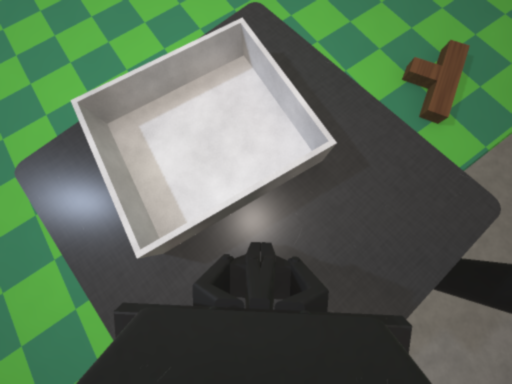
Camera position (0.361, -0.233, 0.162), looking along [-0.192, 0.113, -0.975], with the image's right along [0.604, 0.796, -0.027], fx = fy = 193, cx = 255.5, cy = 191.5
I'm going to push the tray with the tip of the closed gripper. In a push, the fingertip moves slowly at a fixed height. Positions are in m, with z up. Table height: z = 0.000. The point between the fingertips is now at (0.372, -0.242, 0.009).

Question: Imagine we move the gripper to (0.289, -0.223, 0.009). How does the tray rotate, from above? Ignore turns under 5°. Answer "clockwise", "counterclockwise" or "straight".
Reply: straight
